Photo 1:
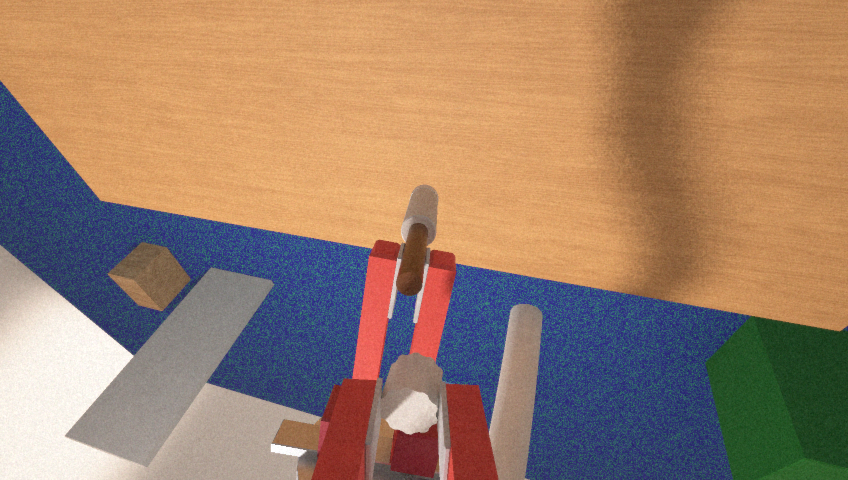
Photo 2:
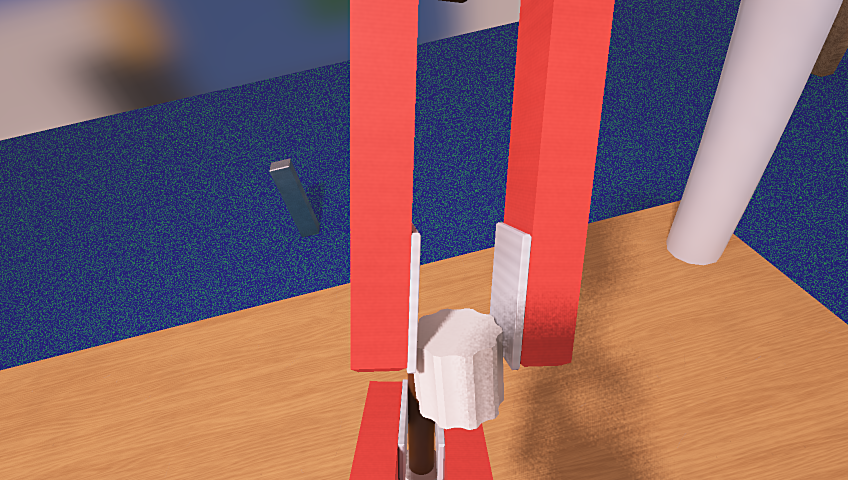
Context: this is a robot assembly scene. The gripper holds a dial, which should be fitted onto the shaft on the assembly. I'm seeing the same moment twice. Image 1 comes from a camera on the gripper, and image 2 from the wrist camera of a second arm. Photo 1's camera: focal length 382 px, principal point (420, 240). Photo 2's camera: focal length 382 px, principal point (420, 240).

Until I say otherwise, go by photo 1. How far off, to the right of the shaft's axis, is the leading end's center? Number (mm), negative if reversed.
6.5

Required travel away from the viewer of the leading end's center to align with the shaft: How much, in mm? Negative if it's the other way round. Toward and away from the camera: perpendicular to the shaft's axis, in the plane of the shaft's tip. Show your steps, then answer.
Photo 1: leading end at (416, 374), shaft at (409, 284)
Photo 2: leading end at (459, 396), shaft at (421, 333)
Let g be the gap along the axis, d the offset away from photo 1's camera, and s the offset to the right in photo 1
s ≈ 6.5 mm
In photo 1 it looks 31.2 mm out along the axis: 0.47 g + 0.88 d - 0.05 s = 31.2
In photo 2 it looks -13.7 mm out along the axis: 0.86 g - 0.5 d + 0.03 s = -13.7
Solving: g = 3.6 mm, d = 33.9 mm
Answer: -33.9

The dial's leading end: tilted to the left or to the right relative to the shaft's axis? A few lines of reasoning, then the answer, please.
Leading end at (416, 374)
10 mm back along its center line: (411, 395)
If it were straight, that would be at (414, 395)
The difference has a component of 2.8 px to the left
At about 2.99 px/mm, that's 2.8 / 2.99 = 0.9 mm
Its rear end leans asin(0.9 / 10) = 5° that way, so its leading end points to the right
Answer: Right

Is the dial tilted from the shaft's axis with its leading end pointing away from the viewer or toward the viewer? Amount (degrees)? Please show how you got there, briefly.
If it were straight, the dial would be seen about 41° from end-on
It's seen about 42° from end-on
Its rear end leans 42 - 41 = 1° away from the viewer, so its leading end points toward the viewer
Answer: Toward, 1°
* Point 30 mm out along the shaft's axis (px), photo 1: (399, 337)
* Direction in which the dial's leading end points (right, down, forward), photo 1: [0.15, -0.37, 0.92]
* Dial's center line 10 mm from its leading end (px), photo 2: (457, 358)
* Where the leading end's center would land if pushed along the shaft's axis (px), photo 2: (459, 410)
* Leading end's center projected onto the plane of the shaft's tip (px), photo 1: (417, 367)

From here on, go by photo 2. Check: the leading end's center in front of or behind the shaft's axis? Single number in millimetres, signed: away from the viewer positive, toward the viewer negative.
-33.0

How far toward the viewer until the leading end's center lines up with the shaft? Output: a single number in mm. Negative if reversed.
-33.0
